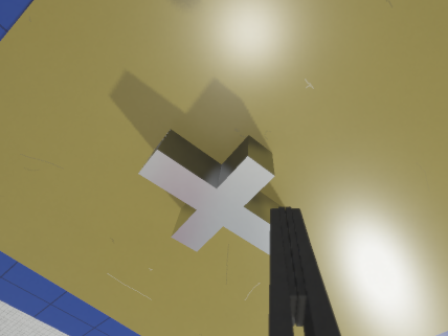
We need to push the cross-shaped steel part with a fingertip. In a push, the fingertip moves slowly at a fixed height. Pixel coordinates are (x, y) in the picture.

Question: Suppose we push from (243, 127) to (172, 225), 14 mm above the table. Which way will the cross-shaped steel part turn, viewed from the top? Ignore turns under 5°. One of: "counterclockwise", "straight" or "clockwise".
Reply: counterclockwise

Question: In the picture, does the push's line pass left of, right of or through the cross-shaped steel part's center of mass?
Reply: Left of it

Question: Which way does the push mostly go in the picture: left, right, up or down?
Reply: down
